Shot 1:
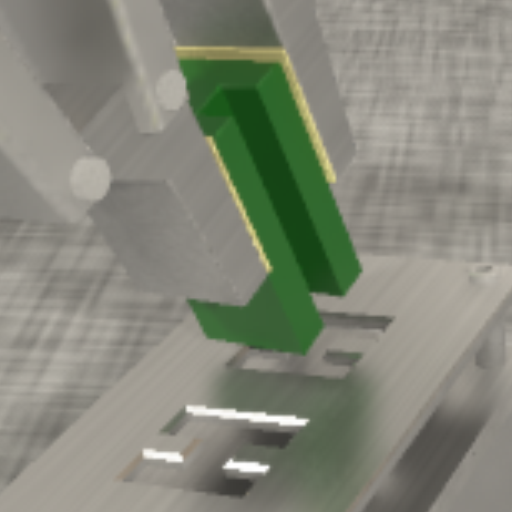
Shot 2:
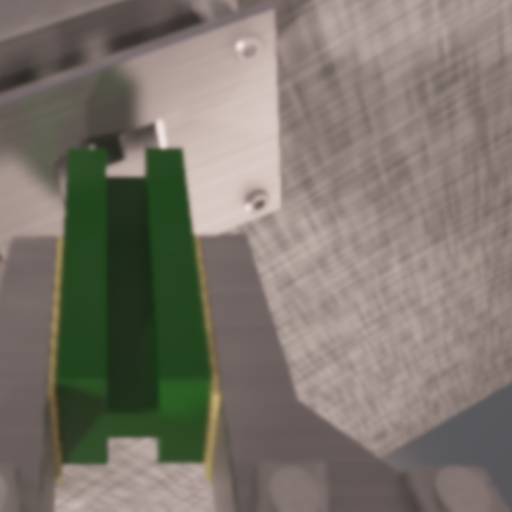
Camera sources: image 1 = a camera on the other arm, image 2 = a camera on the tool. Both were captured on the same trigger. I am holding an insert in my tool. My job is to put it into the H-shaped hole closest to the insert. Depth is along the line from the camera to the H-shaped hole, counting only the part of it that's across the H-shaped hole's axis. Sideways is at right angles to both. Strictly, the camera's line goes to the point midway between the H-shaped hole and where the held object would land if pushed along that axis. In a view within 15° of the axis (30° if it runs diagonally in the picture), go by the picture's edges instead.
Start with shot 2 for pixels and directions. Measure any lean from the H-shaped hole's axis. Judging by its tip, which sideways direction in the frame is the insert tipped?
Right
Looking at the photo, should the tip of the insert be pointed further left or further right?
It should be pointed further left.
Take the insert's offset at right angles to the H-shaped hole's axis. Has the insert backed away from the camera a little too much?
No
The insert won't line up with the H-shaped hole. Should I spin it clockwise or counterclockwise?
Spin it 8° counterclockwise.
